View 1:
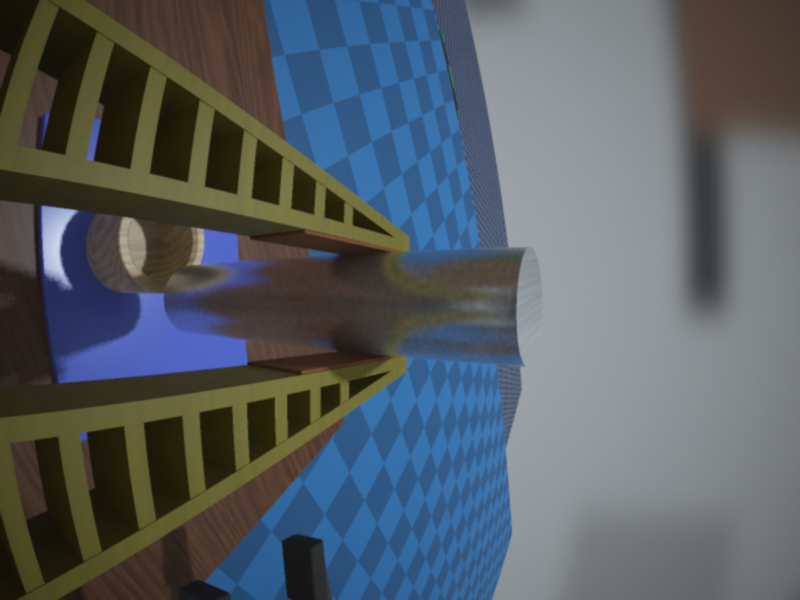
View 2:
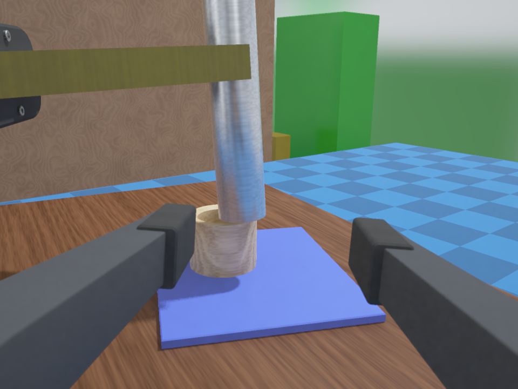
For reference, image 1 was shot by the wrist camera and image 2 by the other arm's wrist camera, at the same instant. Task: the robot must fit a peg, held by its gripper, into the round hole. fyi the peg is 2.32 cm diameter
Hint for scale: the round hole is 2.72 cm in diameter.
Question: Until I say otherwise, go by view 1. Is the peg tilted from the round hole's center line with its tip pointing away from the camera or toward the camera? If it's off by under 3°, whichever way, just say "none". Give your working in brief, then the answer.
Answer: If it were straight, the peg would be seen about 37° from end-on
It's seen about 33° from end-on
Its rear end leans 37 - 33 = 4° toward the camera, so its tip points away from the camera
So: away
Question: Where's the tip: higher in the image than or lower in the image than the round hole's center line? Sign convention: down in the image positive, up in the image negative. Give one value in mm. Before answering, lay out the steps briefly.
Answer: Tip at [192, 299], round hole at [164, 239]
Gap along the axis ≈ 5.6 mm
Pushed straight in, it lands at [183, 299]
Its miss has a component of 60.3 px down in the image
Scale that way ≈ 2.92 px/mm
Offset = 60.3 / 2.92 = 20.7 mm
So: 20.7
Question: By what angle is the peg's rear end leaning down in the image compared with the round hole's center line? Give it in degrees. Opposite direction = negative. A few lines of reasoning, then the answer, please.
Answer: Tip at [192, 299]
50 mm back along its center line: [295, 301]
If it were straight, that would be at [304, 302]
The difference has a component of 1.7 px up in the image
At about 3.77 px/mm, that's 1.7 / 3.77 = 0.5 mm
Its rear end leans asin(0.5 / 50) = 1° that way, so its tip points down in the image
So: -1
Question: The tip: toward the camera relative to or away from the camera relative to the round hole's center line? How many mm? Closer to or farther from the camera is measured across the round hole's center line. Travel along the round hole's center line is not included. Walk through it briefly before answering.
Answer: View 1: tip at [192, 299], round hole at [164, 239]
View 2: tip at [242, 215], round hole at [222, 213]
Let g be the gap along the axis, d the offset away from view 1's camera, and s the offset downward in view 1
s ≈ 20.7 mm
In view 1 it looks 6.8 mm out along the axis: 0.55 g + 0.83 d - 0.1 s = 6.8
In view 2 it looks -0.7 mm out along the axis: 0.95 g + 0.04 d - 0.3 s = -0.7
Solving: g = 5.5 mm, d = 7.0 mm
So: 7.0 mm away
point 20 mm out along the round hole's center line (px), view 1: [199, 234]
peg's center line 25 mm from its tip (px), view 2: [239, 165]
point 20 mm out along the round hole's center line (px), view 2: [222, 177]
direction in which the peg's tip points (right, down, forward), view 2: [0.05, 0.96, 0.27]
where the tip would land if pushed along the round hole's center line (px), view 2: [242, 225]
